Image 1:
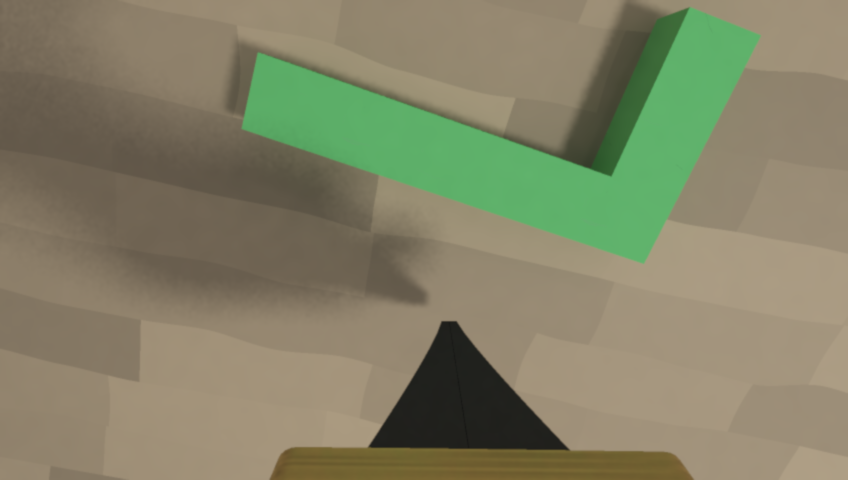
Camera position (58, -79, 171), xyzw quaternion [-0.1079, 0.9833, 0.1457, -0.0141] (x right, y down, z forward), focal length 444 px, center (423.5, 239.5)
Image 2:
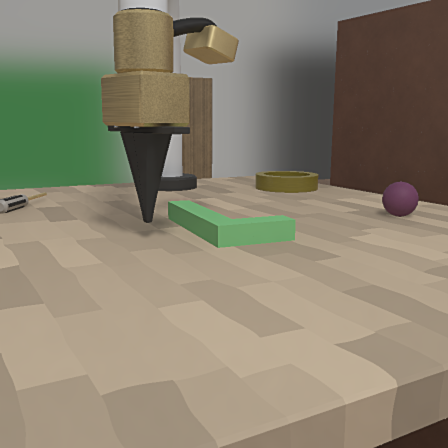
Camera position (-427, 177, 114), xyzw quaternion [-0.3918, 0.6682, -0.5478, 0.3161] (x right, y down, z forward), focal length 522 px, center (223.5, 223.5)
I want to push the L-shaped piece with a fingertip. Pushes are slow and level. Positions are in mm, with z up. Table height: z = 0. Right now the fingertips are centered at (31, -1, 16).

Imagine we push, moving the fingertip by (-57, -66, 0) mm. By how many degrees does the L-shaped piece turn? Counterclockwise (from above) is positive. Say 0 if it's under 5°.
15
